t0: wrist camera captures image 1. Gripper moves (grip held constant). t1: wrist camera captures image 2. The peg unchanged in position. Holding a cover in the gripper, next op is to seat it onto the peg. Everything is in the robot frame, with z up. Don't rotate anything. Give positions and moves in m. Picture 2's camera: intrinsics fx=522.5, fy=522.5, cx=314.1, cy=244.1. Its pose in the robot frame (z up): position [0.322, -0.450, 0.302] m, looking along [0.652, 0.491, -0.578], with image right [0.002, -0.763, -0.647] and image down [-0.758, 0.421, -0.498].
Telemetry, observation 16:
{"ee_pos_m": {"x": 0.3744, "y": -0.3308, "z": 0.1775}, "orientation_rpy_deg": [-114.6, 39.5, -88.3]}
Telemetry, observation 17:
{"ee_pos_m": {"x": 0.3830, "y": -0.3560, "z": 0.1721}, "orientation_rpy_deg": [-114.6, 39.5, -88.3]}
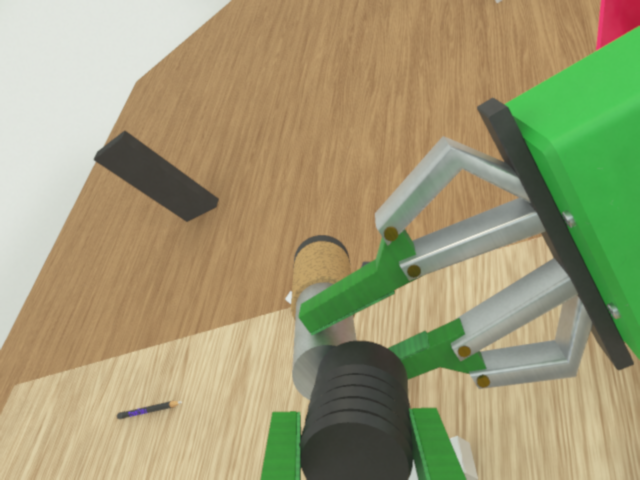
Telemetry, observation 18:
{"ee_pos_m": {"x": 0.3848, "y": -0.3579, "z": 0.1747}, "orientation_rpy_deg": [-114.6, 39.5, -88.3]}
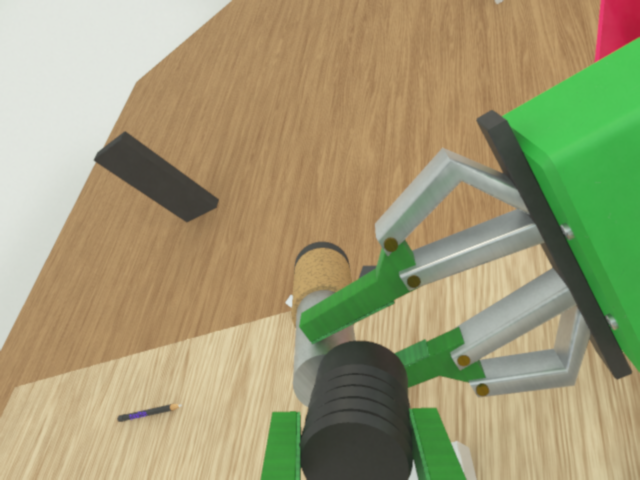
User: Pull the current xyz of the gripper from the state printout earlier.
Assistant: {"x": 0.3848, "y": -0.3579, "z": 0.1747}
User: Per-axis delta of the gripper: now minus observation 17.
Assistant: {"x": 0.0018, "y": -0.0019, "z": 0.0026}
